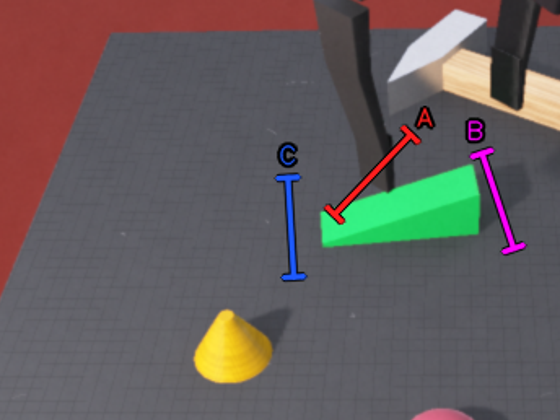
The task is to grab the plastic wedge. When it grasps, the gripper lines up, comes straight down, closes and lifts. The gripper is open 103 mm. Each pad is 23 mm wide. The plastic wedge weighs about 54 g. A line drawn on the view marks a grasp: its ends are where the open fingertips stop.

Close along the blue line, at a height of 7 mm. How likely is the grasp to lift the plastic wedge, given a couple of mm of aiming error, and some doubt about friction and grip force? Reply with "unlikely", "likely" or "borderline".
unlikely
